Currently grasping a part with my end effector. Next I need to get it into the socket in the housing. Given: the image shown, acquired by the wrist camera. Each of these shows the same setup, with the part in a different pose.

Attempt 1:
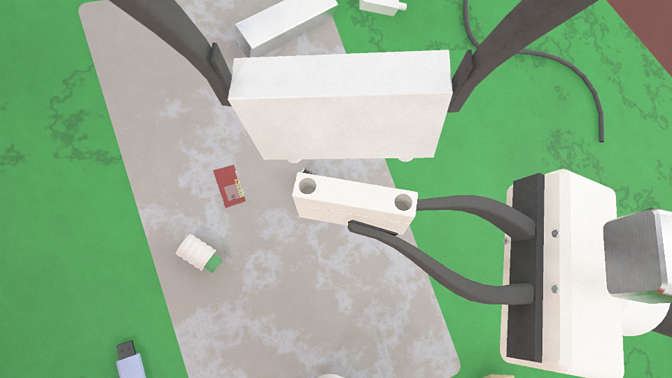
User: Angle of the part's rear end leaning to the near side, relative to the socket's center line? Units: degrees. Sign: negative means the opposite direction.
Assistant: -2
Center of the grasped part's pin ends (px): (349, 155)

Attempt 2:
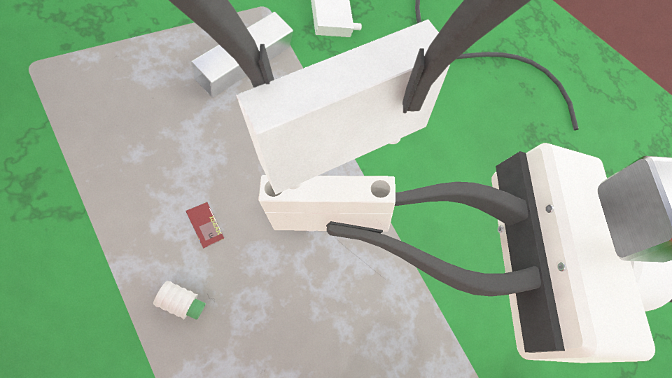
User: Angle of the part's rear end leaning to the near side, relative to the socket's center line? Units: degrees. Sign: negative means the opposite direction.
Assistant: +2
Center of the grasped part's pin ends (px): (343, 158)

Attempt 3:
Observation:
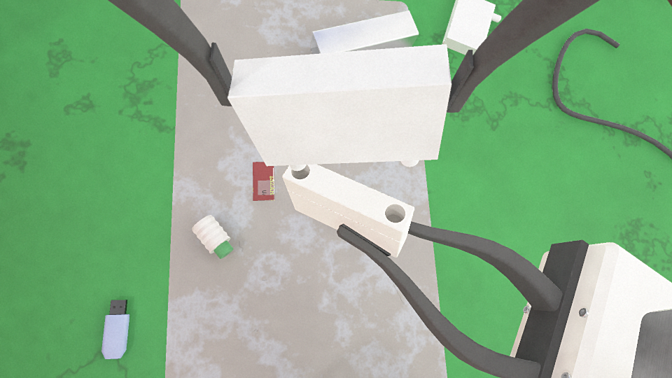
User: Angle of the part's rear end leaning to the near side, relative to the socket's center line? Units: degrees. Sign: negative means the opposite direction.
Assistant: -1
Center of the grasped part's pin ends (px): (352, 161)

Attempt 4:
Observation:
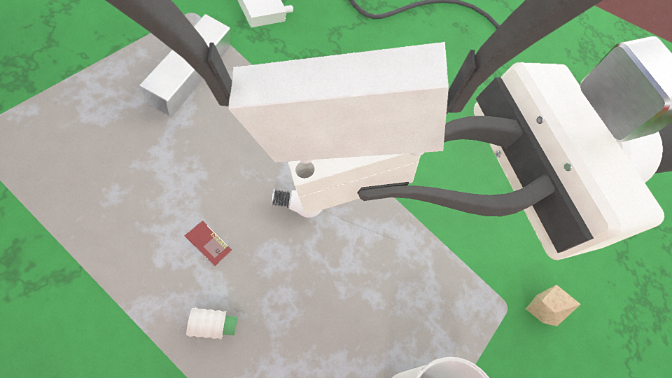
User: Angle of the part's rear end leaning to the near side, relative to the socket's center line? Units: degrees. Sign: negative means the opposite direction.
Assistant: +3
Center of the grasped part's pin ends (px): (360, 152)

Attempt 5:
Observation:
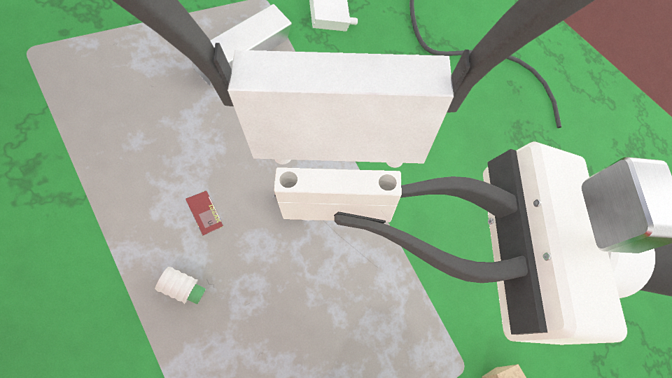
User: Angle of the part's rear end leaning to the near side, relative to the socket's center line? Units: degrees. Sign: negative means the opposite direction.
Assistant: 0
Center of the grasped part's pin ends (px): (338, 158)

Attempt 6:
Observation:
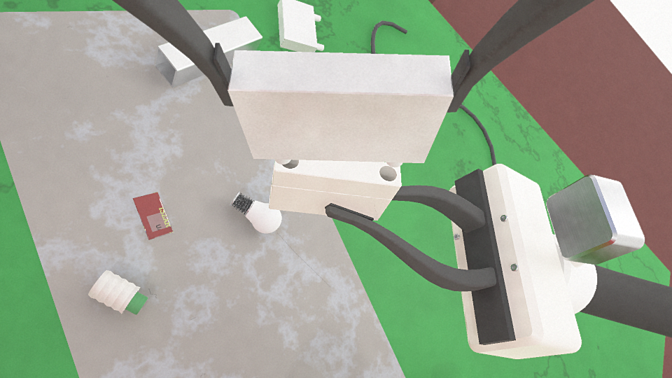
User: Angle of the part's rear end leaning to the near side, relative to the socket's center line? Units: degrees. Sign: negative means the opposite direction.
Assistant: +9
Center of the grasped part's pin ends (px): (338, 158)

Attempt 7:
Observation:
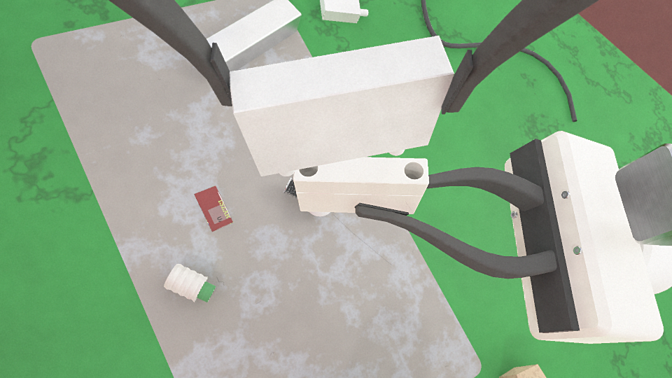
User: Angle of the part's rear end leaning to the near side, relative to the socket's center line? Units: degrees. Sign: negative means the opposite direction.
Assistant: 0
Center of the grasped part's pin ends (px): (341, 158)

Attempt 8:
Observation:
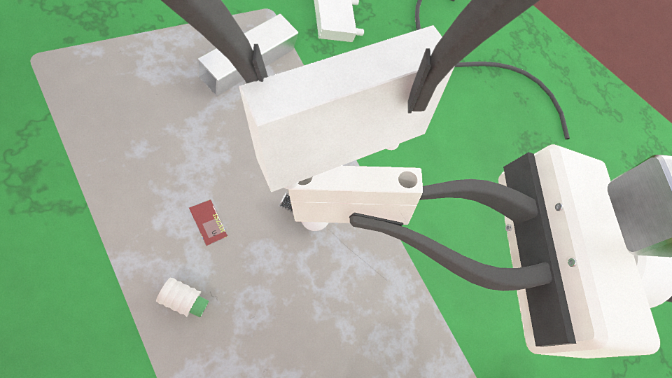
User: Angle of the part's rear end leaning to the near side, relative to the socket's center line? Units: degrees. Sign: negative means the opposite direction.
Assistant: 0
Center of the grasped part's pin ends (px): (341, 161)
